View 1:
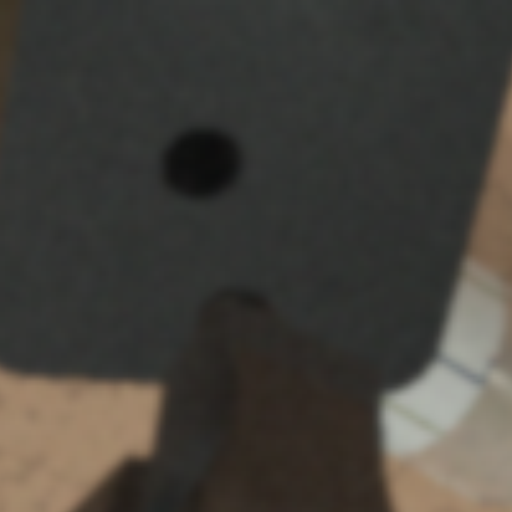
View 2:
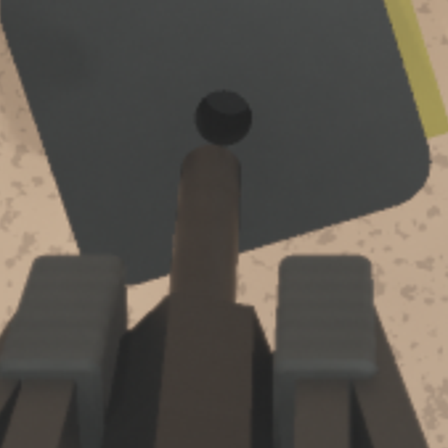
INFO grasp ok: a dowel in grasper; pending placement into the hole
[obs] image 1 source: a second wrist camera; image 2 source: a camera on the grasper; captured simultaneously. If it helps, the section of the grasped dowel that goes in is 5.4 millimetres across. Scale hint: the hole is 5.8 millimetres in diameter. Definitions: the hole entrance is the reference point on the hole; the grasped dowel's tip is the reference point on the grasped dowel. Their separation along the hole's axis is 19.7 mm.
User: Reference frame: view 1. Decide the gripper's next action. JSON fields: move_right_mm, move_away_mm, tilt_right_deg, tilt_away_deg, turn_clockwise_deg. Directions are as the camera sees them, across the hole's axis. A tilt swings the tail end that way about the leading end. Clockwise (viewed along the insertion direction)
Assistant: {"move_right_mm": 0.0, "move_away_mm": 0.0, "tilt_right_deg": 15, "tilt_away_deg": 11, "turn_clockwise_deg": 0}
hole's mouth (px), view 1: (201, 163)
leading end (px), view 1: (240, 327)
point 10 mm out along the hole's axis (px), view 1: (219, 242)
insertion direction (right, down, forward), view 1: [-0.19, -0.44, 0.88]
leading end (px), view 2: (211, 170)
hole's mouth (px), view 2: (223, 118)
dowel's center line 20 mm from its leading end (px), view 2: (201, 313)
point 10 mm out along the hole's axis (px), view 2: (217, 143)
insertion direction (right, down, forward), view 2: [-0.02, -0.12, 0.99]
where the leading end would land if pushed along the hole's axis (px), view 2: (223, 117)
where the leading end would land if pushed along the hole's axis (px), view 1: (202, 163)
